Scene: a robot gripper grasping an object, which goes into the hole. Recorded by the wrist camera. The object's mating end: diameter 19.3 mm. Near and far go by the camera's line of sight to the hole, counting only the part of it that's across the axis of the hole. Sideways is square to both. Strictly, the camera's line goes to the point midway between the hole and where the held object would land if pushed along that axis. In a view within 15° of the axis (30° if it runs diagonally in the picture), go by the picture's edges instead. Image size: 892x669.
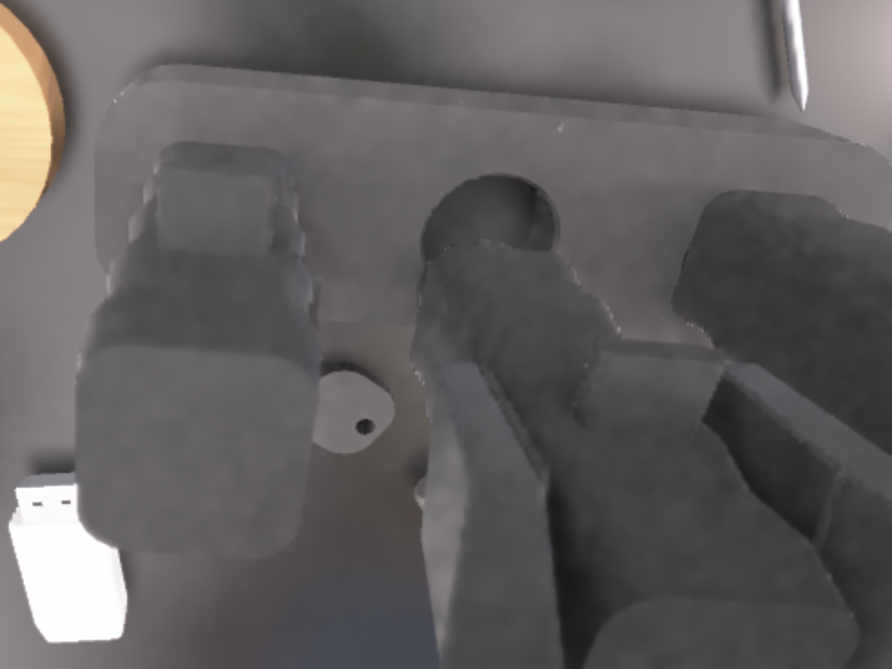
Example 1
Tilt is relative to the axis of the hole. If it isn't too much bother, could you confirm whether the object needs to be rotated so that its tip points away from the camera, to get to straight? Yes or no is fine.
Yes

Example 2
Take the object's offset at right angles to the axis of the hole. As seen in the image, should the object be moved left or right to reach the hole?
Right

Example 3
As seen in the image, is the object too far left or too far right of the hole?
Too far left

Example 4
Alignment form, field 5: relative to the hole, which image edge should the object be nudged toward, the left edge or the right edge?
Right edge

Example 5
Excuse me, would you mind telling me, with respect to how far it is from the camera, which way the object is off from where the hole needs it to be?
Too far from the camera
